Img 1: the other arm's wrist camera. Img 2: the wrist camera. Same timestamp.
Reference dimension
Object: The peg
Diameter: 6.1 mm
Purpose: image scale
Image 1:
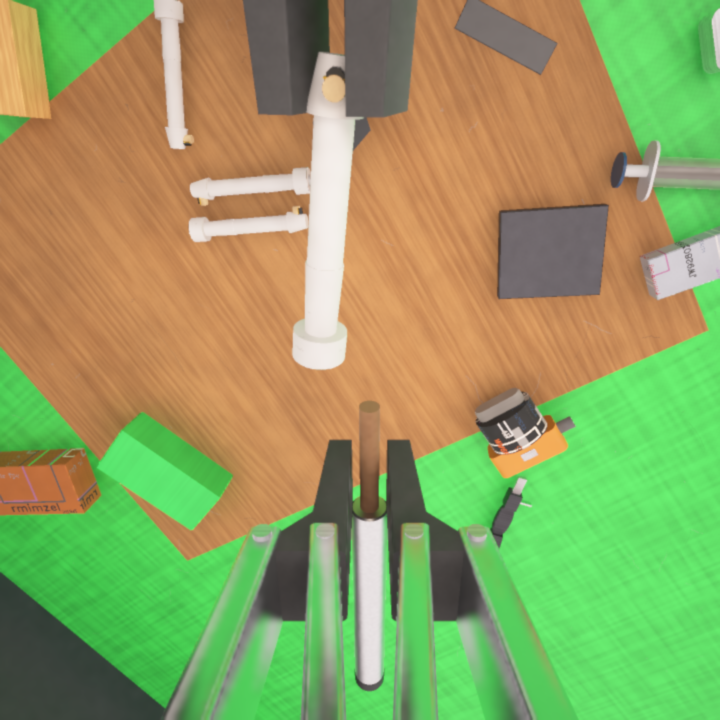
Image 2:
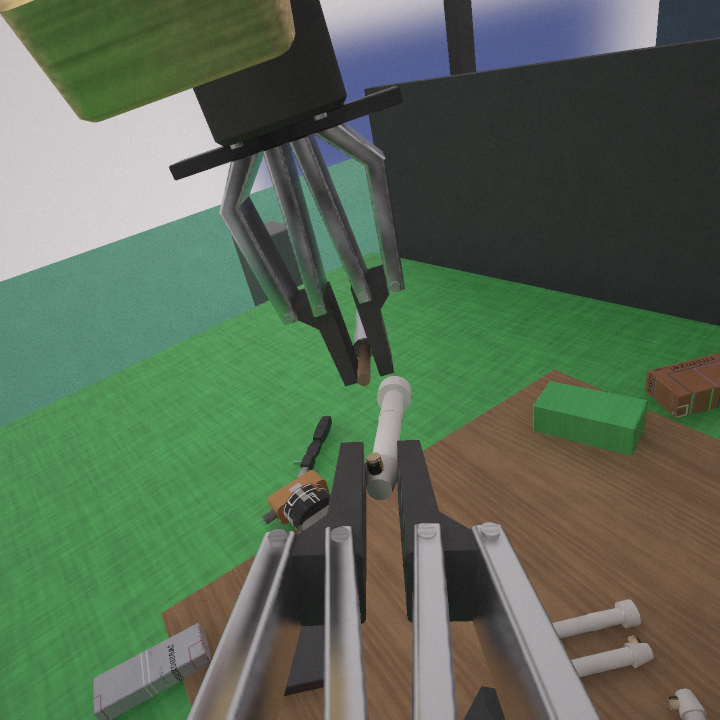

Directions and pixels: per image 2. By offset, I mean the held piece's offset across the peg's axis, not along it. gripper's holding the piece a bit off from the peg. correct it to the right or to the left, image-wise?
to the left
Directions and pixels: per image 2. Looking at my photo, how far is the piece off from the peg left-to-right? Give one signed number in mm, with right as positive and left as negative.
+13.8 mm
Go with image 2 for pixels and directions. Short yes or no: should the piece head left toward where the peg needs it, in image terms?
Yes
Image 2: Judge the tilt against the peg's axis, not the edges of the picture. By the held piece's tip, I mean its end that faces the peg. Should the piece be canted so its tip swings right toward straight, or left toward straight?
Left
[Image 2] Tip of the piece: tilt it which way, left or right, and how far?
7° to the left
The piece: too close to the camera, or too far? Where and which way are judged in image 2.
Too close
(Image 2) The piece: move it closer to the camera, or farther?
Farther
